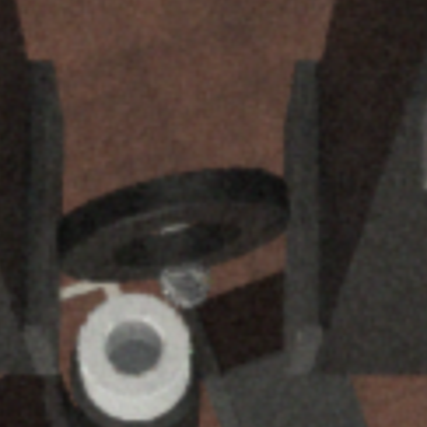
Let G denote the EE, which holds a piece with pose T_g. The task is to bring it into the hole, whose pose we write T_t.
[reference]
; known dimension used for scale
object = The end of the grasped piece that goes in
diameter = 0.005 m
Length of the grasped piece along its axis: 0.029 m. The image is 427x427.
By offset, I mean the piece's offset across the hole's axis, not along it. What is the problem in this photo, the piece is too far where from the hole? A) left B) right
B
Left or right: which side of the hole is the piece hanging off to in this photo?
right
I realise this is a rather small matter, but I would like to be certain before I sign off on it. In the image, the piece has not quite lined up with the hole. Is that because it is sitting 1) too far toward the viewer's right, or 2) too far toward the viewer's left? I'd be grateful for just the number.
1
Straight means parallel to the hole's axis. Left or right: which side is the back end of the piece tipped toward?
Left
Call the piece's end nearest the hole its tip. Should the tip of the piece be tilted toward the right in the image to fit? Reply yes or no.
no
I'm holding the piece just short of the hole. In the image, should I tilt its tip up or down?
Down
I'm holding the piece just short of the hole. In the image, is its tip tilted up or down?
Up
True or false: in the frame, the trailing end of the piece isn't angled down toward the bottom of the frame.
False
